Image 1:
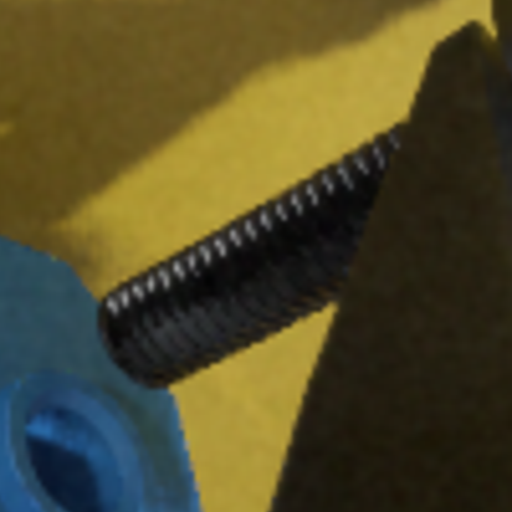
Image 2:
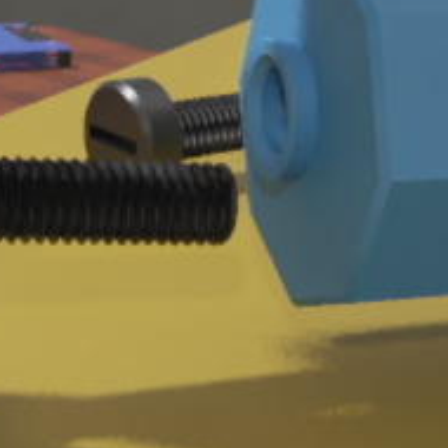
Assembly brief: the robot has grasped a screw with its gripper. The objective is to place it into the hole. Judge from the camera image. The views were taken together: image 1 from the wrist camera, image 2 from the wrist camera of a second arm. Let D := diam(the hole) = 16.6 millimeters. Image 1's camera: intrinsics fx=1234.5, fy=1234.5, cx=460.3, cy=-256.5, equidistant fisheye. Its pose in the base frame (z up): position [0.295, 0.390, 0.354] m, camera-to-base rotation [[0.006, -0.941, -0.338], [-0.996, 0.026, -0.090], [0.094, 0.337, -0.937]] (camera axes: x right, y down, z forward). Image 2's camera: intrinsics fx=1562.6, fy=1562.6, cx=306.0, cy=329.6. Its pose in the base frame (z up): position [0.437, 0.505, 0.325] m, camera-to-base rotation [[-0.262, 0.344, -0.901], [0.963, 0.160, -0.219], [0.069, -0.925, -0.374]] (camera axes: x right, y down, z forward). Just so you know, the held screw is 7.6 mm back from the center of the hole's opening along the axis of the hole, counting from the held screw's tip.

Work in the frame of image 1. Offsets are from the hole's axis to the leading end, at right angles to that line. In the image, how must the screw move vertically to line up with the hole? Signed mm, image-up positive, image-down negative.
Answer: -10.9 mm
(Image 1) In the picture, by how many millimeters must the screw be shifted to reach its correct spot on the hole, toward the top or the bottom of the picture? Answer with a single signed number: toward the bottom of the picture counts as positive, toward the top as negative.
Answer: +10.9 mm
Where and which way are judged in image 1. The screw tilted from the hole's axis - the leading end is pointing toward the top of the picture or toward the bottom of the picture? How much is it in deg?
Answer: Up, 1.7°
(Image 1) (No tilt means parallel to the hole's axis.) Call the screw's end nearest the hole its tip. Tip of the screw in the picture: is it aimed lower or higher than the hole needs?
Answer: higher
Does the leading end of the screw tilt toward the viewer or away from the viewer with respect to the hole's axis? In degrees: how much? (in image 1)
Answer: Away, 4.3°
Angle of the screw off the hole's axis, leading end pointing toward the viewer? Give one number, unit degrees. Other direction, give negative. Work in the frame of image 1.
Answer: -4.3
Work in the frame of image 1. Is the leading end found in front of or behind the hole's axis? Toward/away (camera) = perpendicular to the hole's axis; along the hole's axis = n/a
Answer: Behind
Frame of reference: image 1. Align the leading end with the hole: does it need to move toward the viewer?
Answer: Yes
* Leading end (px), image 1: (138, 338)
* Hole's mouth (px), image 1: (85, 458)
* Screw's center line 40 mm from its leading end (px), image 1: (359, 218)
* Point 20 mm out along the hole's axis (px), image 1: (195, 403)
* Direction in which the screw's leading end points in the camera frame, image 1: [-0.79, 0.58, 0.21]
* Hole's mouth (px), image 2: (266, 110)
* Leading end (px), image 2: (223, 204)
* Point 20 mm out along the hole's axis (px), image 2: (163, 113)
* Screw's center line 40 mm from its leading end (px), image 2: (13, 200)
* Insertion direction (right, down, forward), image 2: [0.92, -0.08, 0.37]
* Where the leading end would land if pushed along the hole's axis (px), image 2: (261, 202)
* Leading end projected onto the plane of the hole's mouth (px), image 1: (100, 359)
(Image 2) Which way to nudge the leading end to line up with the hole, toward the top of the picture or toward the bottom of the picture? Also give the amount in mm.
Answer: Up, 17.1 mm
